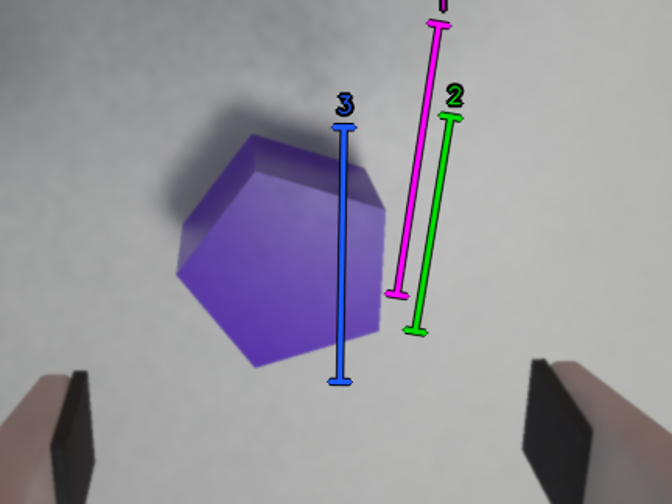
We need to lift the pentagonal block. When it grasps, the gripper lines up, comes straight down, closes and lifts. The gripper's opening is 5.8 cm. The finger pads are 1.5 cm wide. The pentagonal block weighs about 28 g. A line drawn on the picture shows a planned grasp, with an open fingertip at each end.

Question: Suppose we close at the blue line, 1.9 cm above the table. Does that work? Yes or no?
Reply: Yes
